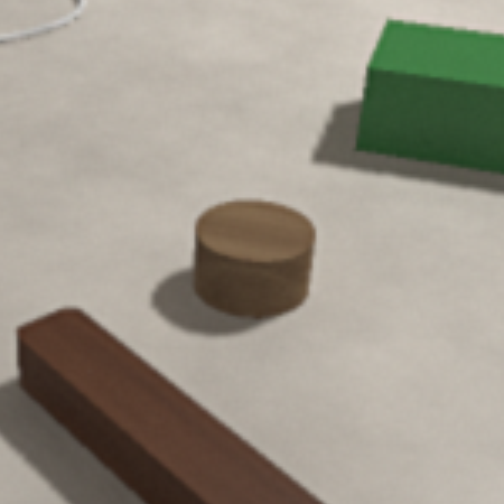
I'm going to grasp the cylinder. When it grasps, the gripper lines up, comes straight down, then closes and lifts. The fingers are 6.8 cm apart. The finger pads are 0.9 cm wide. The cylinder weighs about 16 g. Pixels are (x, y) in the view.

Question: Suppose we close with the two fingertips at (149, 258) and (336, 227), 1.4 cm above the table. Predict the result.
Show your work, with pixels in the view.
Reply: Way in: clear.
The fingers overlap it by 0.8 cm from their tips.
Width at the pads: 3.8 cm
Once gripped, the pads press on it head-on.
Weight: about 16 g
Center of mass: (253, 257), 0.5 cm horizontally from the middle of where it's gripped
The pads can hold that.
Answer: It's held firmly, and lifts cleanly.
